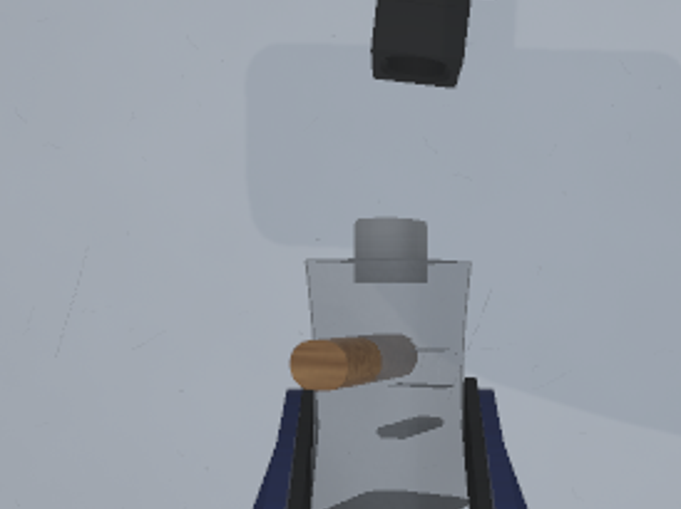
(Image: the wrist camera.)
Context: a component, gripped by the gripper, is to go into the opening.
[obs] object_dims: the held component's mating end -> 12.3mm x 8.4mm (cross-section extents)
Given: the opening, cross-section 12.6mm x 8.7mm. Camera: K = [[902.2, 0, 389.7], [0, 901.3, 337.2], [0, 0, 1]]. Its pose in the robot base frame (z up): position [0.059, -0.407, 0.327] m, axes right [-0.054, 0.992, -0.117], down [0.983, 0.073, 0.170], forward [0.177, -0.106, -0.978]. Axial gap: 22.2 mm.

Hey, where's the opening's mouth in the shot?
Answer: (415, 69)
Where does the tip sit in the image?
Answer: (391, 220)
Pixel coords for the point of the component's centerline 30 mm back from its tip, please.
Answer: (391, 433)
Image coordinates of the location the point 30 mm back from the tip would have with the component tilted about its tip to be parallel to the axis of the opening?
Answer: (365, 432)
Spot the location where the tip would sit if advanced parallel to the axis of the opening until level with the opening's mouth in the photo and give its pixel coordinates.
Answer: (410, 61)
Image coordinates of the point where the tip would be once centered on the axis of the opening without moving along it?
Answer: (397, 224)
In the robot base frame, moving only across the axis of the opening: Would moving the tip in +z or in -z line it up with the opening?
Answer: -z
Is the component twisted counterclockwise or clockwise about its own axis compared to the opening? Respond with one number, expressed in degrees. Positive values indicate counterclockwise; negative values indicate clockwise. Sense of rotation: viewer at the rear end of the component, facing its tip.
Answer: 26.6
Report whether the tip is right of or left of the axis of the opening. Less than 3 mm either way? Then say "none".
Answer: none
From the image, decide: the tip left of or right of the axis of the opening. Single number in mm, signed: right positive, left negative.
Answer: -0.8
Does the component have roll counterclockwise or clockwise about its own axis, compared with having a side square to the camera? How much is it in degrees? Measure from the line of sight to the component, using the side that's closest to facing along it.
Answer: Counterclockwise, 26.5°
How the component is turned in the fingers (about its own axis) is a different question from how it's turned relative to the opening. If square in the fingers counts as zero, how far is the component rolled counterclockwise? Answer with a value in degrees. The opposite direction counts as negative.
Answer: 26.6
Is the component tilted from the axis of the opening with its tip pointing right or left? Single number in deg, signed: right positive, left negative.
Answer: -6.9
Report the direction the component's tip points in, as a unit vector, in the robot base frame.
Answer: [-0.99, -0.07, -0.12]
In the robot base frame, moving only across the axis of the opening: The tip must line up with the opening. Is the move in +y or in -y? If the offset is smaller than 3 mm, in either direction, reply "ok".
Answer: ok
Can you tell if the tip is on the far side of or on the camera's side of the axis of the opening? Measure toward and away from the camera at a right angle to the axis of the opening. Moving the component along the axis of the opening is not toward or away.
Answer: Camera's side
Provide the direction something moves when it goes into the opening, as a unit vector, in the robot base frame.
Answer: [-0.99, 0.05, -0.14]
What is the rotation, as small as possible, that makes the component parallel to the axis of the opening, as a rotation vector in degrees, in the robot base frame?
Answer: [1, -1, -7]
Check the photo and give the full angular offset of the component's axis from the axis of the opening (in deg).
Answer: 6.9°
